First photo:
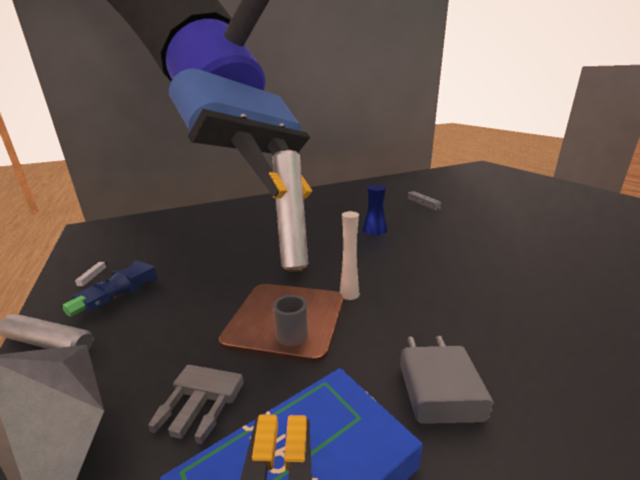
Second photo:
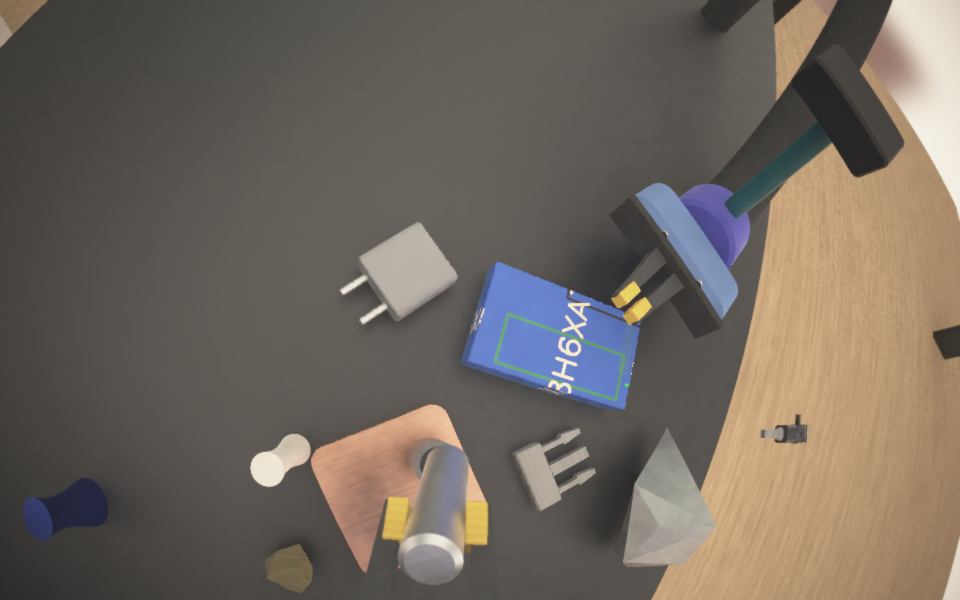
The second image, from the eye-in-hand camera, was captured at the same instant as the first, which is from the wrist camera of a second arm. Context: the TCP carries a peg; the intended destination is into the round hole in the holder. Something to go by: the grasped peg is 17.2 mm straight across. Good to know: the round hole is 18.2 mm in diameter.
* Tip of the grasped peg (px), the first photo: [295, 267]
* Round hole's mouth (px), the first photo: [289, 304]
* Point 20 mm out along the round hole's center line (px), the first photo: [288, 278]
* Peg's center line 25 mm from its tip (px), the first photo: [292, 228]
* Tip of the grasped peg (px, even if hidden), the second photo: [447, 462]
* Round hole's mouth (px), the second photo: [438, 465]
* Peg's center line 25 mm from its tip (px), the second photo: [443, 488]
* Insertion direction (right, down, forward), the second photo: [-0.27, 0.23, 0.93]
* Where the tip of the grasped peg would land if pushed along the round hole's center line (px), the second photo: [435, 454]
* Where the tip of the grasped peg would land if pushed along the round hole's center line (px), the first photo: [297, 305]
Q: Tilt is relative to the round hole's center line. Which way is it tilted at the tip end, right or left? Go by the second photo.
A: right
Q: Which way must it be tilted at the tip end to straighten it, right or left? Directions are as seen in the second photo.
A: left
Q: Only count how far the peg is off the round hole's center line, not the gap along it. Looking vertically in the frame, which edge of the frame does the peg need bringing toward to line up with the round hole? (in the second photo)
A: The bottom edge
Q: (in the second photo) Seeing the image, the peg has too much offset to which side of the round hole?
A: The left
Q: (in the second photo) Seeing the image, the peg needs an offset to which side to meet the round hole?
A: The right
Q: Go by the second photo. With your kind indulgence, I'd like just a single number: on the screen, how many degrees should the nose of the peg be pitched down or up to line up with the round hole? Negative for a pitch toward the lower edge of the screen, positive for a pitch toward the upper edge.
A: -15°
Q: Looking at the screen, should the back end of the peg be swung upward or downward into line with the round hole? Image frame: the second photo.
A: upward
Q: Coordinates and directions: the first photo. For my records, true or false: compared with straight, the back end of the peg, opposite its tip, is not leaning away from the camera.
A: False
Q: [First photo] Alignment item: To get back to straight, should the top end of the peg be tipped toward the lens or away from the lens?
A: The top end should be tipped 21° toward the lens.
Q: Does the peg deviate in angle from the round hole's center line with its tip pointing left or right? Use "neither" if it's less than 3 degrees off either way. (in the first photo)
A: neither
